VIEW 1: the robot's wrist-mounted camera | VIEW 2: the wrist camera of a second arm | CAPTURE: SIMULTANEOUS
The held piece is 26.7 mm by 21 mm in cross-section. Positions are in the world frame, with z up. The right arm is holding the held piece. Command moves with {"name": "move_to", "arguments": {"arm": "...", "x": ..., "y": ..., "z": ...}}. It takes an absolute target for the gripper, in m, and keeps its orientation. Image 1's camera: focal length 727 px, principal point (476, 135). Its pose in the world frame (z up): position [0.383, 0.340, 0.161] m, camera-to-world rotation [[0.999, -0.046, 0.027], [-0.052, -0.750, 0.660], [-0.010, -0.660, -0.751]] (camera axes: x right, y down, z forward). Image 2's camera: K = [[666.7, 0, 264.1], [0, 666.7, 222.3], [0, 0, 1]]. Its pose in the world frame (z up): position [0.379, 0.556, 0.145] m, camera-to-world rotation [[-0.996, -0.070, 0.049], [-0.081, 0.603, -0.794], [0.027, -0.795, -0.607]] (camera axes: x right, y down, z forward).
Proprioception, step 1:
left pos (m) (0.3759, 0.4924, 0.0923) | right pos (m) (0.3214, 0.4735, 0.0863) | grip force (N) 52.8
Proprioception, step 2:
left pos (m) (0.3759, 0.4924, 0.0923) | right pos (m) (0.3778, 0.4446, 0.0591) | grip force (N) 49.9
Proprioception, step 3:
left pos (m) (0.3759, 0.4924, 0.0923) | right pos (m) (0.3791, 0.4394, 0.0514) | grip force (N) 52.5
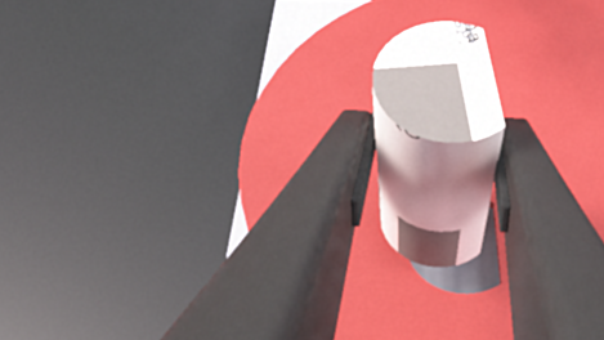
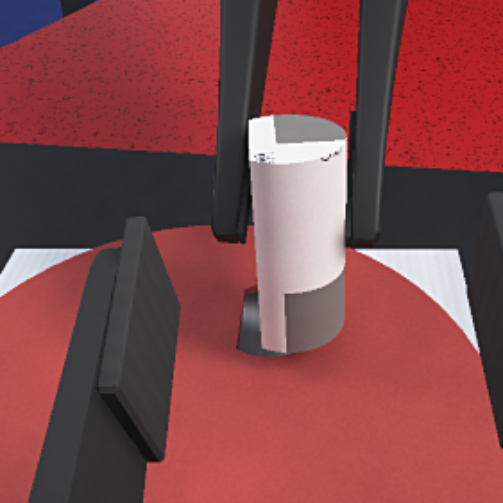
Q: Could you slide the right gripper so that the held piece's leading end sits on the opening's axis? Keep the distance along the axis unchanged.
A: {"name": "move_to", "arguments": {"arm": "right", "x": 0.3850, "y": 0.4349, "z": 0.0509}}

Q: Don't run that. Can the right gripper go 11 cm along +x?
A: {"name": "move_to", "arguments": {"arm": "right", "x": 0.4891, "y": 0.4394, "z": 0.0514}}
